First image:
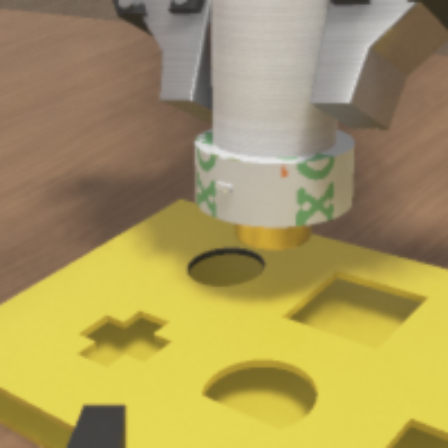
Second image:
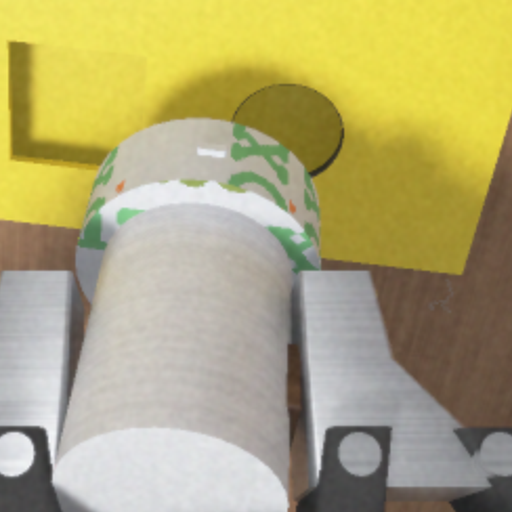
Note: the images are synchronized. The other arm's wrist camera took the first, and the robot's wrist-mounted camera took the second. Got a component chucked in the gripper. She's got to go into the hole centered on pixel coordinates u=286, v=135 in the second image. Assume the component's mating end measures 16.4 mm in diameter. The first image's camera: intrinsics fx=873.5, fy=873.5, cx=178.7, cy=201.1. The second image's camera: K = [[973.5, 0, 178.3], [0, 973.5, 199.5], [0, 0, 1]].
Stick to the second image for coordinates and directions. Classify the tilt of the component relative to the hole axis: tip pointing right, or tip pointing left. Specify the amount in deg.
0°

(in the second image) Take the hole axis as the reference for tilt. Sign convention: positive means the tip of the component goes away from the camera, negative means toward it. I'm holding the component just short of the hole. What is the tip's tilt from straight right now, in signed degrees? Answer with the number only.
-7

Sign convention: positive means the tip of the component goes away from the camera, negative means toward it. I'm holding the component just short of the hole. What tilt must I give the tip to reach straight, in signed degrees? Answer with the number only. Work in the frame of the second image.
7

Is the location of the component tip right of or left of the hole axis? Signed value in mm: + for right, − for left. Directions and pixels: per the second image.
-11.3

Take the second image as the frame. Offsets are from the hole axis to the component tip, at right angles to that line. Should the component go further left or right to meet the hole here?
right

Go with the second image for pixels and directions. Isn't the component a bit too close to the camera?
No

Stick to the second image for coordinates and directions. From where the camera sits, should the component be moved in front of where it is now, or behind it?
in front
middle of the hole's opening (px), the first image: (225, 266)
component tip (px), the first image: (272, 235)
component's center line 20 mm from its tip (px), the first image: (274, 145)
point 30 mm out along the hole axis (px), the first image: (213, 141)
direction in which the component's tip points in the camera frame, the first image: [0.02, 0.94, 0.33]
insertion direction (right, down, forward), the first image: [0.10, 0.90, 0.42]
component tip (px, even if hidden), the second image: (208, 175)
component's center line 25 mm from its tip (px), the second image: (194, 296)
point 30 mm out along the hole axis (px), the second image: (286, 248)
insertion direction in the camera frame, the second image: [0.09, -0.54, 0.83]
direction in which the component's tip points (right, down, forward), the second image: [0.10, -0.64, 0.76]
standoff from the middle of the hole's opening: 9.0 mm
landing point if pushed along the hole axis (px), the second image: (212, 145)
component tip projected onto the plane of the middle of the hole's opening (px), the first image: (275, 272)

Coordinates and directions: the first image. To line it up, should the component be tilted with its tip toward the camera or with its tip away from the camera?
Tilt it 6° with its tip away from the camera.

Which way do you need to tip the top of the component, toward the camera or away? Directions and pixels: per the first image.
toward
